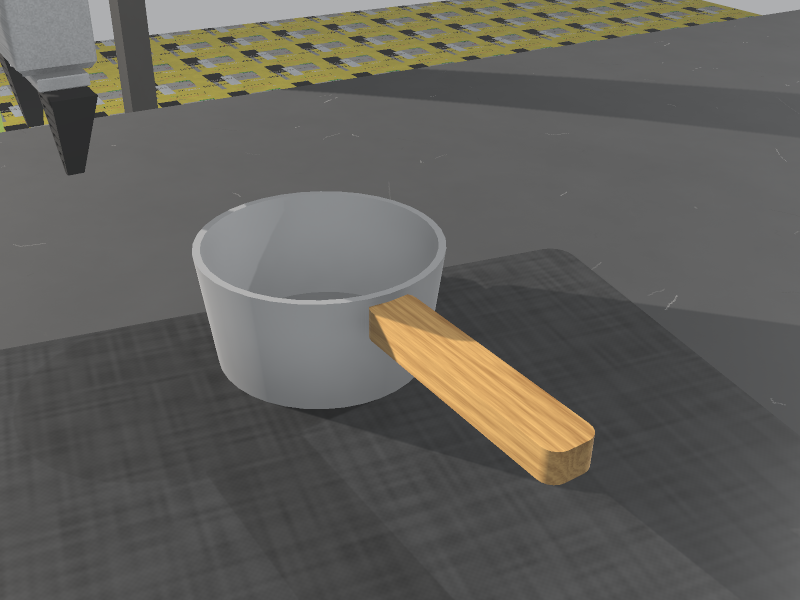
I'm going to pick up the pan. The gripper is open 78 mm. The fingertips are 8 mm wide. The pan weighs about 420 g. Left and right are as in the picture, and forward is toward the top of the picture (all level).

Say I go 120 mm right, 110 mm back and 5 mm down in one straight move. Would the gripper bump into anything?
No
